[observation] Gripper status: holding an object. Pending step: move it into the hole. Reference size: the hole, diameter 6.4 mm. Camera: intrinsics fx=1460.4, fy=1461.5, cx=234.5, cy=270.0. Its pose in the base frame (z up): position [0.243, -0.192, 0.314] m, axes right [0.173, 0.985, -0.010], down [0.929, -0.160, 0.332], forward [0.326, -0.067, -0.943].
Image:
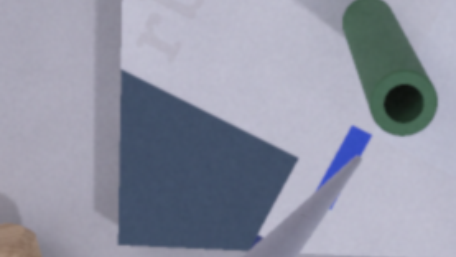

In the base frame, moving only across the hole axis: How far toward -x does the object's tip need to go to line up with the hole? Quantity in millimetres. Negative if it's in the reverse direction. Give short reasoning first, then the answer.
Move to the right ≈ 10.0 mm, along [0.17, 0.98, 0.00]
Move toward the bottom of the picture ≈ 1.4 mm, along [0.98, -0.17, 0.00]
x: 10.0 × 0.17 + 1.4 × 0.98 = 3.1 mm
Answer: -3.1
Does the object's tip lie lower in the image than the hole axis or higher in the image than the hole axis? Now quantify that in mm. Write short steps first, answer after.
Tip at (357, 159), hole at (403, 103)
Gap along the axis ≈ 39.3 mm
Pushed straight in, it lands at (340, 94)
Its miss has a component of 8.9 px toward the top of the picture
Scale that way ≈ 6.21 px/mm
Offset = 8.9 / 6.21 = 1.4 mm
Answer: higher, 1.4 mm
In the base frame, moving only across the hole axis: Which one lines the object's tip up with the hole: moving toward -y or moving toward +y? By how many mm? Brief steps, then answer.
Move to the right ≈ 10.0 mm, along [0.17, 0.98, 0.00]
Move toward the bottom of the picture ≈ 1.4 mm, along [0.98, -0.17, 0.00]
y: 10.0 × 0.98 + 1.4 × -0.17 = 9.6 mm
Answer: +y, 9.6 mm
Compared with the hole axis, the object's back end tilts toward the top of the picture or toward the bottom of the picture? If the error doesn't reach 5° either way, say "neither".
neither
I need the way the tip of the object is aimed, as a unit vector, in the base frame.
[0.05, 0.28, -0.96]
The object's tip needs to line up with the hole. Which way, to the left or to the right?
right
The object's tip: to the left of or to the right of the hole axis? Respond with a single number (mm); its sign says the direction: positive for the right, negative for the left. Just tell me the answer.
-10.0
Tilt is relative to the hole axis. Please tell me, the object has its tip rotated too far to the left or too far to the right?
Too far to the right.
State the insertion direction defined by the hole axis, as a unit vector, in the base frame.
[0.00, 0.00, -1.00]
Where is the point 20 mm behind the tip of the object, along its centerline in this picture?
(321, 201)
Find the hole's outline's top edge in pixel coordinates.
(404, 83)
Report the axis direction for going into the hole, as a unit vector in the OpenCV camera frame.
[0.01, -0.33, 0.94]
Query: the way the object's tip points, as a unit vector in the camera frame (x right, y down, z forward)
[0.30, -0.32, 0.90]
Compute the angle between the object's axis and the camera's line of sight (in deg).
19°
